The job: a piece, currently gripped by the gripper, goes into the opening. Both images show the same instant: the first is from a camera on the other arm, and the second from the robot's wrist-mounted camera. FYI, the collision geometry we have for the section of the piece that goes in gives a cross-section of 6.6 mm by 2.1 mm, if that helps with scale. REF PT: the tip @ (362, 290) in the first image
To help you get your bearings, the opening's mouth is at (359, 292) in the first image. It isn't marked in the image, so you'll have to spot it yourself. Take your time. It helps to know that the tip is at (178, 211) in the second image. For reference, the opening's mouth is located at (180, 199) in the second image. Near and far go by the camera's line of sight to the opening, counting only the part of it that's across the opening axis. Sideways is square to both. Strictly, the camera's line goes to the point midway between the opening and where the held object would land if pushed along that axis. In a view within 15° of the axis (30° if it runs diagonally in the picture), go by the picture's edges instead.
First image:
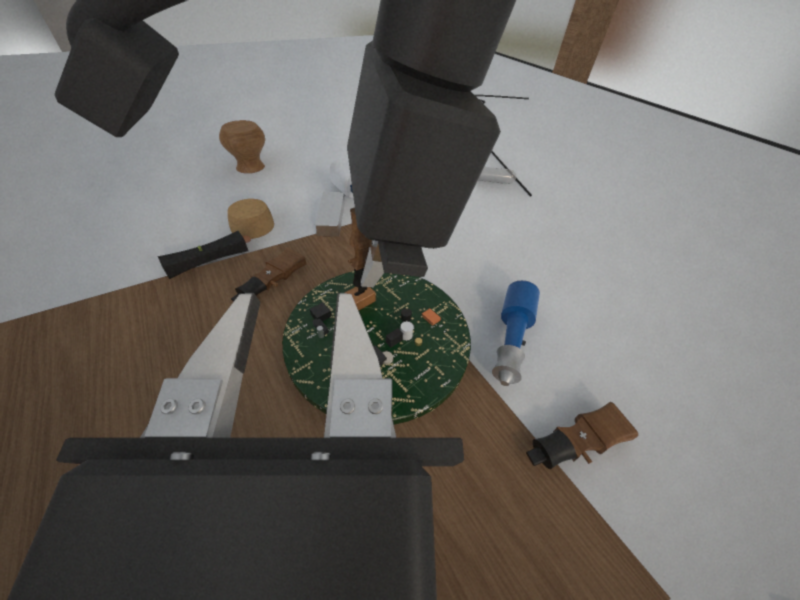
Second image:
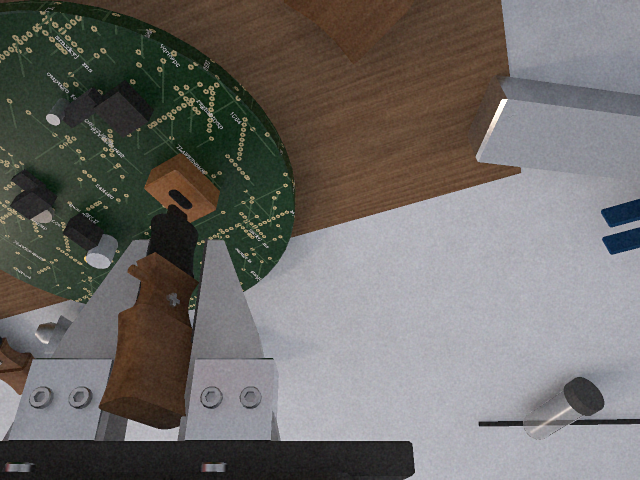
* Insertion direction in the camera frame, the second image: [0.00, -0.72, 0.70]
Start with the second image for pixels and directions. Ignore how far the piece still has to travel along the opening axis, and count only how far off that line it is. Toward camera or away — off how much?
2 mm away from the camera.
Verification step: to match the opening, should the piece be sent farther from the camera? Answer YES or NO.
NO
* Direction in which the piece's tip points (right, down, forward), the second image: [-0.08, -0.77, 0.63]
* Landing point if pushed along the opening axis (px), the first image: (362, 293)
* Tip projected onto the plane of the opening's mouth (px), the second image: (179, 204)
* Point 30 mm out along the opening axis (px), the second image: (153, 286)
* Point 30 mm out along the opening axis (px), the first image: (357, 255)
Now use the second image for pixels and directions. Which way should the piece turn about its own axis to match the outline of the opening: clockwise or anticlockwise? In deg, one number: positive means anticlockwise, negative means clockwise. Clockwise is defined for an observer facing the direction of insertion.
1
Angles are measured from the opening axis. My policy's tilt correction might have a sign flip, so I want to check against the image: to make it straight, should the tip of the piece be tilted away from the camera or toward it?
The tip should be tilted away from the camera.
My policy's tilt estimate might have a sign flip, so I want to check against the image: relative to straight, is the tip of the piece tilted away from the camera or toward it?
The tip is tilted toward the camera.
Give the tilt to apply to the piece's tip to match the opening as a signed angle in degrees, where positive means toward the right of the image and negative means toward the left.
+6°
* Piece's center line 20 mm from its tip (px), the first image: (364, 264)
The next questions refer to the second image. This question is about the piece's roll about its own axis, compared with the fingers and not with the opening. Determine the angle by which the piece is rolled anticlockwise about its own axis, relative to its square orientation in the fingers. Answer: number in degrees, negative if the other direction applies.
30
